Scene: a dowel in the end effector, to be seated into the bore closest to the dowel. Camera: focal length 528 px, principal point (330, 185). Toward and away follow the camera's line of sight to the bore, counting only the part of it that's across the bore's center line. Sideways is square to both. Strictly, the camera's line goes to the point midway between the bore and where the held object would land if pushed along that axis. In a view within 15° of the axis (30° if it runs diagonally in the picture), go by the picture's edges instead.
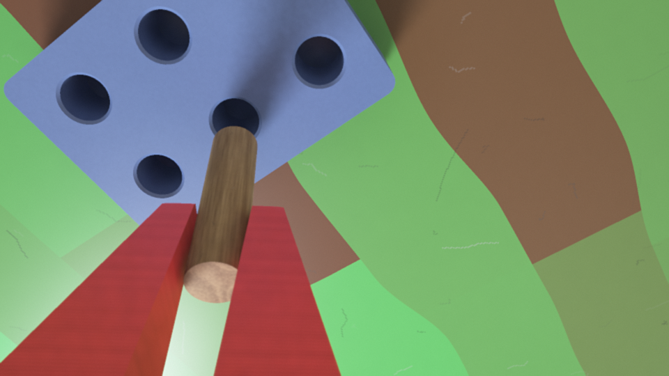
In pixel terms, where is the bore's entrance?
(235, 121)

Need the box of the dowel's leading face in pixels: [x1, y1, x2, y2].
[212, 126, 257, 163]

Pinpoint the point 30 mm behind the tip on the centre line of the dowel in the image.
(220, 246)

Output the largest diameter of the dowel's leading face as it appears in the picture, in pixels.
45 px

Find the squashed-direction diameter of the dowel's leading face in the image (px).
37 px

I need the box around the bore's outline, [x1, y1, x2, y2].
[211, 99, 259, 143]

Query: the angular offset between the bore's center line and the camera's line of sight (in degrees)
21.9°

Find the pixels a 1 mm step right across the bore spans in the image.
4.8

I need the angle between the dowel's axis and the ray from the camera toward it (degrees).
33.9°

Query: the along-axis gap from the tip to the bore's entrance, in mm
4.7 mm

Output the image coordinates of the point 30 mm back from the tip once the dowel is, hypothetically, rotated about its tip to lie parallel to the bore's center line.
(211, 219)

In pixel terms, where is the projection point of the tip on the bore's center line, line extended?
(232, 129)

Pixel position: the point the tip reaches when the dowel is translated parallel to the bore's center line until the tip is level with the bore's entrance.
(237, 136)

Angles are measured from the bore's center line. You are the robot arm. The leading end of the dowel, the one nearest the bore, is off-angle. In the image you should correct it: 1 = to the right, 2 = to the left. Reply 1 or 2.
1

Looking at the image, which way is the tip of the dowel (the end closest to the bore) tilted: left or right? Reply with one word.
left

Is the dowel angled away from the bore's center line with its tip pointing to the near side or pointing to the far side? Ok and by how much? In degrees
Near side, 9.2°

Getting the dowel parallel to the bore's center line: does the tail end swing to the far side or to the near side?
Near side

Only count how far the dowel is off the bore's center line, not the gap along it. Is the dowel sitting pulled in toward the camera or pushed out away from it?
Pushed out away from the camera, 3.1 mm.
